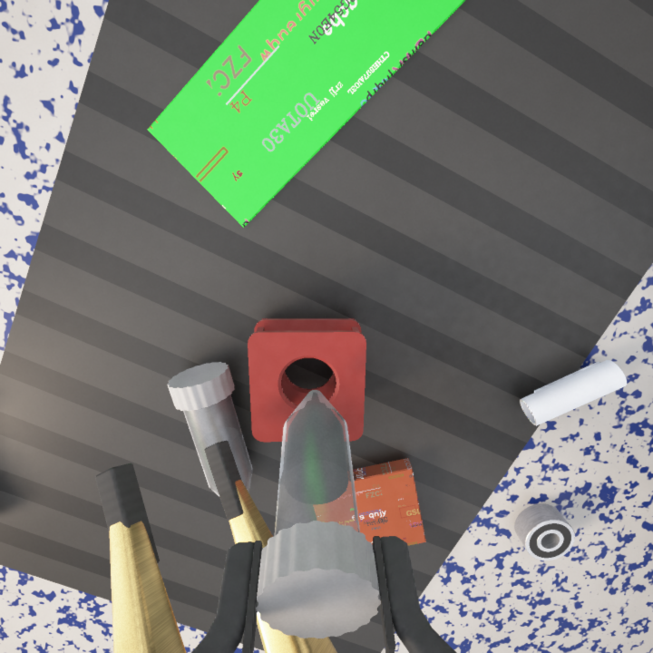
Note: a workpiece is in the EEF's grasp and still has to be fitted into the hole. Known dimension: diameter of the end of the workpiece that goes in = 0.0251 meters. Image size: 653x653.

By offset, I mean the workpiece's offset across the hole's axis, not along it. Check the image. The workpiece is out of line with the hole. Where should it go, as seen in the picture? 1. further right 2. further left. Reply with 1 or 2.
2
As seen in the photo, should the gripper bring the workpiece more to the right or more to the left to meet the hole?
It should bring it more to the left.
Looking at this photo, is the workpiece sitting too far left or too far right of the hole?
It's sitting too far right.
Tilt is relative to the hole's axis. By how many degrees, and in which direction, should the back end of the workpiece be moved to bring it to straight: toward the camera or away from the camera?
12°, toward the camera
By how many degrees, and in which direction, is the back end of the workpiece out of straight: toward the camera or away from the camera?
12°, away from the camera
